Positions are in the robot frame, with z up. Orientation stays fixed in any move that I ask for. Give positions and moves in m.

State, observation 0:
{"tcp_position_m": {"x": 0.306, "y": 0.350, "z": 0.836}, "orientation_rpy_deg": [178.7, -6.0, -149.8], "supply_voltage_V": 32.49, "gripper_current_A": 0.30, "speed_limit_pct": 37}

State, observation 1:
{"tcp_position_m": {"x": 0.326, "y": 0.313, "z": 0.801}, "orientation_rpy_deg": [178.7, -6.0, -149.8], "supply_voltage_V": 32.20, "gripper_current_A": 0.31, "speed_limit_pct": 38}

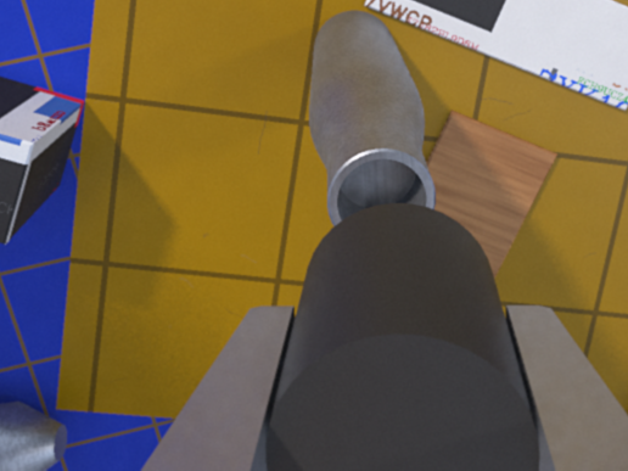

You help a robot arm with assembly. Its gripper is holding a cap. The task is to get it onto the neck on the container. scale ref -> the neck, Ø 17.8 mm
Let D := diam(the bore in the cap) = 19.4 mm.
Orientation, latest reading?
[178.7, -6.0, -149.8]
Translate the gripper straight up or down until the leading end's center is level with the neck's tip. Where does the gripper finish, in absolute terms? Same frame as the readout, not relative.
{"x": 0.326, "y": 0.313, "z": 0.777}
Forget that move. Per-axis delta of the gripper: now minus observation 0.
{"x": 0.020, "y": -0.037, "z": -0.035}
